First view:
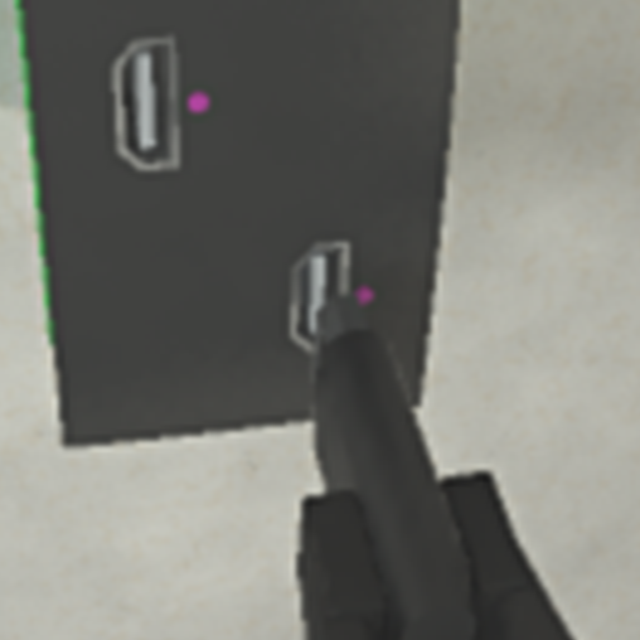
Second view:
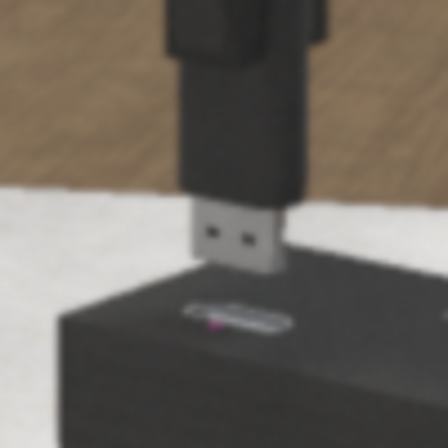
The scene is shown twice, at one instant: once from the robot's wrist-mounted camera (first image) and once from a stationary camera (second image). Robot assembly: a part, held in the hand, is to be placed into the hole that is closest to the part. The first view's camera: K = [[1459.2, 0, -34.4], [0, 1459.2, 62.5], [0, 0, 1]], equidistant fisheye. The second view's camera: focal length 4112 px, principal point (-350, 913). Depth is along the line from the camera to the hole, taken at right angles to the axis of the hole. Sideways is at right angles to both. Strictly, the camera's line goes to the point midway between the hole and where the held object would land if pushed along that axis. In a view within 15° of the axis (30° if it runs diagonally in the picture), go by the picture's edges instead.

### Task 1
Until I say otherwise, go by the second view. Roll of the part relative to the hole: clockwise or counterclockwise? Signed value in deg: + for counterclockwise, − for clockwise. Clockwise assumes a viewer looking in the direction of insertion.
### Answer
0
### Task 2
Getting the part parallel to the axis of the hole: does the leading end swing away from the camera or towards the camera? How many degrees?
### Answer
0 degrees
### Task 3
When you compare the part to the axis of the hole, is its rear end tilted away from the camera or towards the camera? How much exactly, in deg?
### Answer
0 degrees
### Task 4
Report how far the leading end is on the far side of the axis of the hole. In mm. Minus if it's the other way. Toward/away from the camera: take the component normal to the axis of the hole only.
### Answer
0.0
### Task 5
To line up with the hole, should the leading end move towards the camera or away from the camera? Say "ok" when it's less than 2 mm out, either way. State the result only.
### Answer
ok
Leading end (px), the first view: (332, 339)
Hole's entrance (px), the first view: (319, 299)
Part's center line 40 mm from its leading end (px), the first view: (418, 616)
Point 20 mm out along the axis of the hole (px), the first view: (357, 417)
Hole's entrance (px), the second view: (241, 316)
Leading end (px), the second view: (241, 263)
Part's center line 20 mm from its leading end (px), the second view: (242, 114)
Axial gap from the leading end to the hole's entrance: 7.3 mm
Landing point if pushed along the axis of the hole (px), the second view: (240, 316)
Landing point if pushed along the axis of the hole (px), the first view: (319, 299)
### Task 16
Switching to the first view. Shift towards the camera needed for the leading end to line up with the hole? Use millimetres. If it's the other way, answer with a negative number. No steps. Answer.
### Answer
0.1
